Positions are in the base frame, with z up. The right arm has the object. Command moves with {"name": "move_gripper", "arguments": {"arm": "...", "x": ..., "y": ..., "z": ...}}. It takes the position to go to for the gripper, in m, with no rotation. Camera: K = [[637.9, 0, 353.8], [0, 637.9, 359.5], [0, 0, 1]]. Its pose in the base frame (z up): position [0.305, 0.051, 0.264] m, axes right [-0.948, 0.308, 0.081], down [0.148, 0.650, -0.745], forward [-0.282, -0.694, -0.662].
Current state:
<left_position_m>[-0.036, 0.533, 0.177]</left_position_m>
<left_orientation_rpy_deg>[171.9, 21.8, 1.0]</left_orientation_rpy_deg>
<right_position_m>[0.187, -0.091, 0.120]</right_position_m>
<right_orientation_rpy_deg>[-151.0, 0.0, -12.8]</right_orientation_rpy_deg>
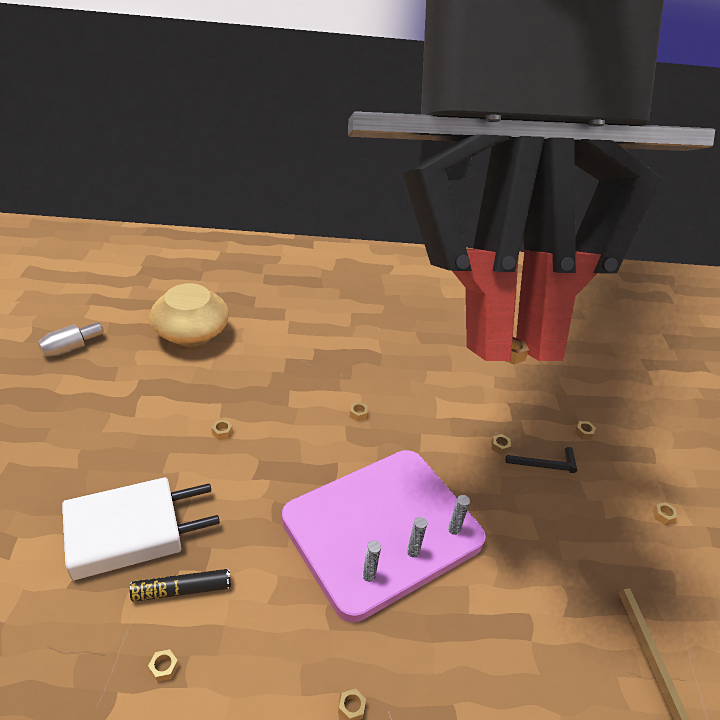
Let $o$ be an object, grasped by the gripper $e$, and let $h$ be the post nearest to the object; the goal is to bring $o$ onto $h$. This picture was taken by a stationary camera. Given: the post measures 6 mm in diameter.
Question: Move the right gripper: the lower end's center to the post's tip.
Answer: {"name": "move_gripper", "arguments": {"arm": "right", "x": 0.187, "y": -0.091, "z": 0.034}}
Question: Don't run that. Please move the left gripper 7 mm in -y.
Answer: {"name": "move_gripper", "arguments": {"arm": "left", "x": -0.036, "y": 0.526, "z": 0.177}}
